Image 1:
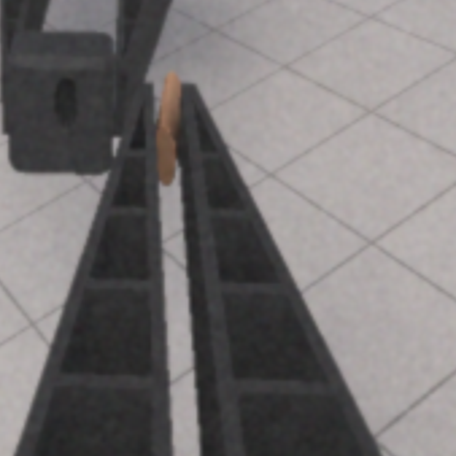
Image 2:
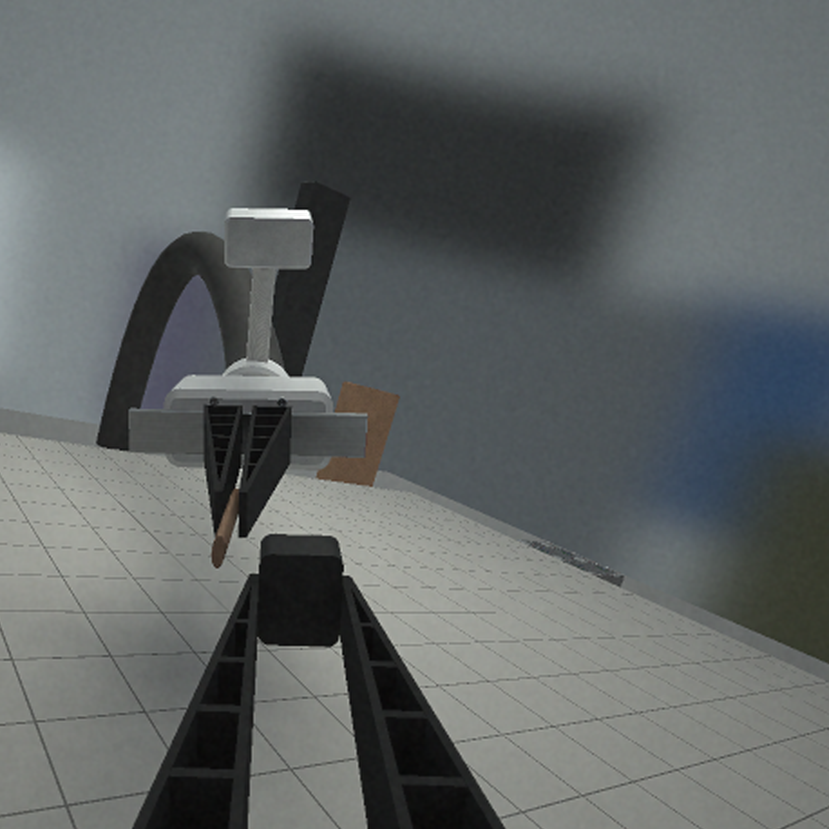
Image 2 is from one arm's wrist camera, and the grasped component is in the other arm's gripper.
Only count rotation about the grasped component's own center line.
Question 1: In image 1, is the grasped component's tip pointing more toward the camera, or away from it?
Away

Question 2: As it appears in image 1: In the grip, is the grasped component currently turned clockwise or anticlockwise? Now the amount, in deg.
6° anticlockwise

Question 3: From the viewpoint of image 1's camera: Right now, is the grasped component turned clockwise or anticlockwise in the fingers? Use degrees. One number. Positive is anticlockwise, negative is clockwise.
6
